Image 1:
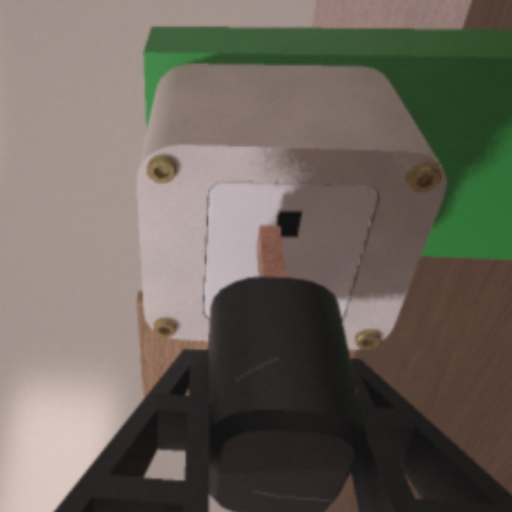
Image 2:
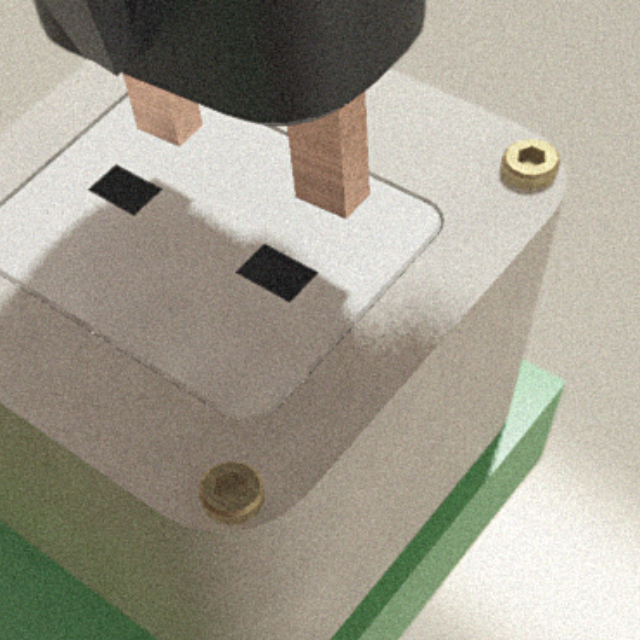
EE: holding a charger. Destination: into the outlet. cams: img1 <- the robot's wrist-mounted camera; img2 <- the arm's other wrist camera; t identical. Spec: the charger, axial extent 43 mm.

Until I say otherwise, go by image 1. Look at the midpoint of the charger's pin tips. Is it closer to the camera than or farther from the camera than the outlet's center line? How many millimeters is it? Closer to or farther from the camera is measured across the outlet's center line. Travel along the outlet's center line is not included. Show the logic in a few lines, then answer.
Image 1: tip at (262, 271), outlet at (281, 261)
Image 2: tip at (248, 163), outlet at (198, 229)
Let g be the gap along the axis, d the offset away from image 1's camera, and s the offset to the right in image 1
s ≈ -4.6 mm
In image 1 it looks 1.6 mm out along the axis: 0.68 g + 0.73 d + 0.02 s = 1.6
In image 2 it looks 6.2 mm across the axis (right is positive): -0.82 d - 0.58 s = 6.2
Solving: g = 7.1 mm, d = -4.3 mm
Final answer: Closer, 4.3 mm
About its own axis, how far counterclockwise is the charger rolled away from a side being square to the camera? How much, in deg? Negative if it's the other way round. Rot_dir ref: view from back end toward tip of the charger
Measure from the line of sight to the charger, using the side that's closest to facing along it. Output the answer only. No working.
-9
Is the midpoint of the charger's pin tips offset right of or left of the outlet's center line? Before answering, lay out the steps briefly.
Tip at (262, 271), outlet at (281, 261)
Gap along the axis ≈ 7.1 mm
Pushed straight in, it lands at (260, 249)
Its miss has a component of 20.3 px left
Scale that way ≈ 4.47 px/mm
Offset = 20.3 / 4.47 = 4.5 mm
Final answer: Left
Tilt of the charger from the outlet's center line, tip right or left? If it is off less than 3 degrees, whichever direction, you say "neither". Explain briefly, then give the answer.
Tip at (262, 271)
30 mm back along its center line: (272, 401)
If it were straight, that would be at (273, 393)
The difference has a component of 1.6 px left
At about 5.89 px/mm, that's 1.6 / 5.89 = 0.3 mm
Its back end leans asin(0.3 / 30) = 1° that way, so its tip points right
Final answer: neither
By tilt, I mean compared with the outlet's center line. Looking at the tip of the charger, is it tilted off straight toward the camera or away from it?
Toward
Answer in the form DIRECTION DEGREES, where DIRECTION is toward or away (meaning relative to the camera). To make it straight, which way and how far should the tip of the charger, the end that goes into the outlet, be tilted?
away 5
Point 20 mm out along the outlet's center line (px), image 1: (291, 330)
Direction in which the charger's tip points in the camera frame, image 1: [0.08, -0.67, 0.74]
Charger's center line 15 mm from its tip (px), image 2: (227, 37)
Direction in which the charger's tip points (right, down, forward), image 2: [0.18, 0.53, 0.83]
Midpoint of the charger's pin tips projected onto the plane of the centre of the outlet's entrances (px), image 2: (252, 212)
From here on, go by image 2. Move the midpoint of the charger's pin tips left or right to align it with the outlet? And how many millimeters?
Left, 6.1 mm
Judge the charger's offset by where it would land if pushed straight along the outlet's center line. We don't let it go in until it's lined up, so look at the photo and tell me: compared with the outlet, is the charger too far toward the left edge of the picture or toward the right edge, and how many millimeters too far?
Toward the right edge, 6.1 mm
